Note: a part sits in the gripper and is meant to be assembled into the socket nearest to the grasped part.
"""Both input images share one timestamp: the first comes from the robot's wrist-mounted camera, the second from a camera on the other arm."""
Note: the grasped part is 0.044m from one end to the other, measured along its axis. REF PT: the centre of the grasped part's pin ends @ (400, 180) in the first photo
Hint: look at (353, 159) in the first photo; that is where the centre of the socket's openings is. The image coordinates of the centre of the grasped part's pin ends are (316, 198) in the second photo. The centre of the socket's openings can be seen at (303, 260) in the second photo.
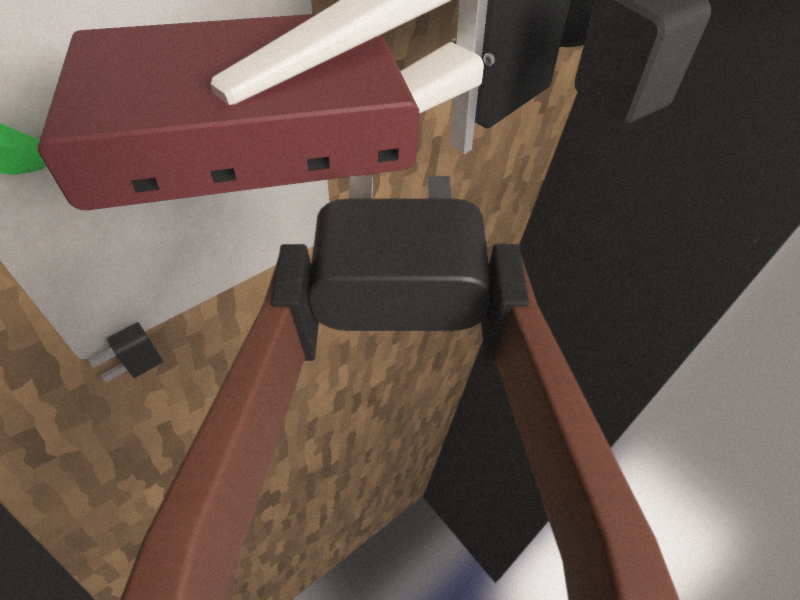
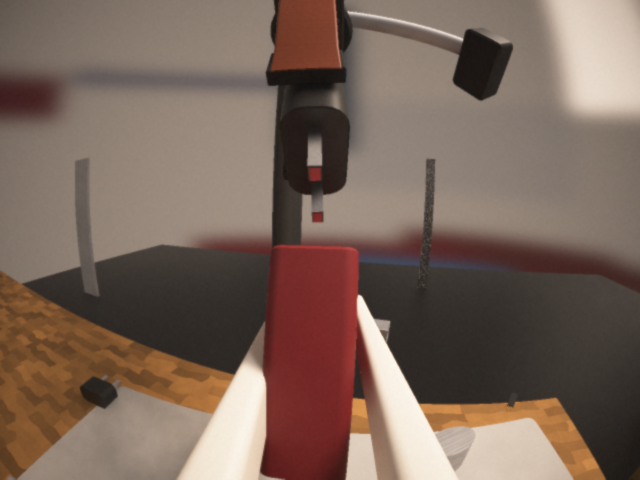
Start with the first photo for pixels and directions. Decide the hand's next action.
Swing the part's rear end 15° right, pivoting on its leading end. Roll it 3° clockwise, as seen from its rear end. Move the part 10.9 mm left and 1.2 mm away from the camera. Then slide it straight in.
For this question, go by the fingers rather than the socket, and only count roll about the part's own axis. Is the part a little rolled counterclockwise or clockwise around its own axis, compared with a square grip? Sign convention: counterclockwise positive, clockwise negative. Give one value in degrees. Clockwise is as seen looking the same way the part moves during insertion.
0
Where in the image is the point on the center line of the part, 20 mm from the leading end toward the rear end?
(400, 232)
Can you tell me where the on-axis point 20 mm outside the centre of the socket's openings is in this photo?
(367, 200)
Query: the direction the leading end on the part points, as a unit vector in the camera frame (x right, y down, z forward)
[0.00, -0.82, 0.57]
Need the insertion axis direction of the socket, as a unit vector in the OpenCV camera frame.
[-0.25, -0.76, 0.60]
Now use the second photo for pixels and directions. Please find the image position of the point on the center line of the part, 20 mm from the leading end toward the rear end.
(316, 155)
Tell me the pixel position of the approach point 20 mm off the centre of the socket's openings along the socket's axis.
(307, 204)
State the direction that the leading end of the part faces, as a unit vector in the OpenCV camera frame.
[0.00, 0.86, -0.50]
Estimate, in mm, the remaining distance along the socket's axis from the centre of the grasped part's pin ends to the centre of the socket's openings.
17.9 mm
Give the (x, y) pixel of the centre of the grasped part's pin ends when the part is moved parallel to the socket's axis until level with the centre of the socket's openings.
(313, 254)
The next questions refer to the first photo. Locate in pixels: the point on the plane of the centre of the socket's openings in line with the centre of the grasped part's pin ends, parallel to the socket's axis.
(385, 144)
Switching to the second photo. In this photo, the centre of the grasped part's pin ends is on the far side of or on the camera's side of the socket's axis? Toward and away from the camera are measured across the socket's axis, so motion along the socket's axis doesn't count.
camera's side
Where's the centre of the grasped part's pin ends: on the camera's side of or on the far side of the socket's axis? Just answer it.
camera's side
